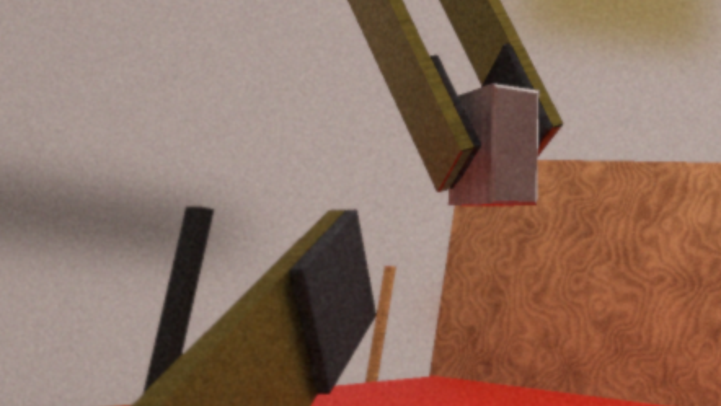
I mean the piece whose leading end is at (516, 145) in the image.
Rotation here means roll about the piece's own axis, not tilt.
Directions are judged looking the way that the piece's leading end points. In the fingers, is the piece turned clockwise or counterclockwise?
Counterclockwise
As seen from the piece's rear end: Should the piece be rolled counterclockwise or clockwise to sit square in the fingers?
Clockwise
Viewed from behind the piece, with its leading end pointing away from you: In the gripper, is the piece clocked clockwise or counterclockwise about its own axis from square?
Counterclockwise
